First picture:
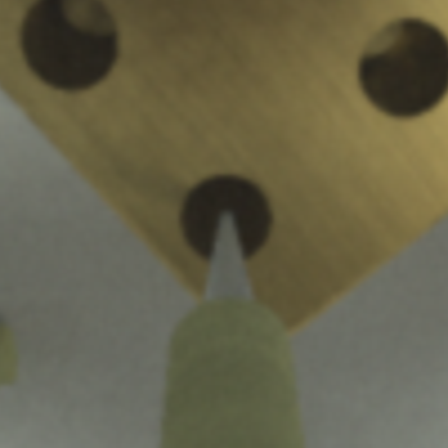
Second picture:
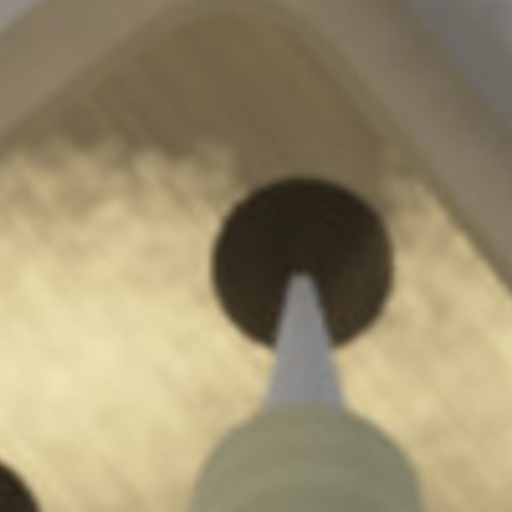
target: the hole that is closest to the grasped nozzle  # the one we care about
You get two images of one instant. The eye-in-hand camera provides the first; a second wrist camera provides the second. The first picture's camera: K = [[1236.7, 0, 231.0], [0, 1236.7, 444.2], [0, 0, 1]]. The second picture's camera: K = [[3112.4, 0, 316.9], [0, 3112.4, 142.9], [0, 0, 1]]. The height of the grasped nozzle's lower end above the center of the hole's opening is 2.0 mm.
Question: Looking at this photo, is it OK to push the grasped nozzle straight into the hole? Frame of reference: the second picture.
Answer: Yes. It's lined up and straight, so push it straight in.
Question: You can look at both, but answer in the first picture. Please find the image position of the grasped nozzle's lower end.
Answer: (226, 217)
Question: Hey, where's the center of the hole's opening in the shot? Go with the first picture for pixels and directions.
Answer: (226, 219)
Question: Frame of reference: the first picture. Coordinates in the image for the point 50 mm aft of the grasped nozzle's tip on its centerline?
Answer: (229, 339)
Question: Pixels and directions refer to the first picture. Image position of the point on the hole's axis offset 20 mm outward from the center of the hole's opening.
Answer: (228, 260)
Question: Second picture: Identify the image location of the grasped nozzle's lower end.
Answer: (301, 285)
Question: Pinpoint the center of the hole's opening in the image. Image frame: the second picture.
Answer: (302, 267)
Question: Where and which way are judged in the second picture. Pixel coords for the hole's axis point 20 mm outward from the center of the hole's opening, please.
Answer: (302, 336)
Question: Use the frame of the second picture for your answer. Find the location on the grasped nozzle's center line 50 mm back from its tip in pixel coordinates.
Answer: (306, 490)
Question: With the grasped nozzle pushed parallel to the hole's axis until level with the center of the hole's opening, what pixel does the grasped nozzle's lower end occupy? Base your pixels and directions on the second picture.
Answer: (301, 279)
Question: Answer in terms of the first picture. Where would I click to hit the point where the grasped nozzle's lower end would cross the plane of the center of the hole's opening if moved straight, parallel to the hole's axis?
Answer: (226, 213)
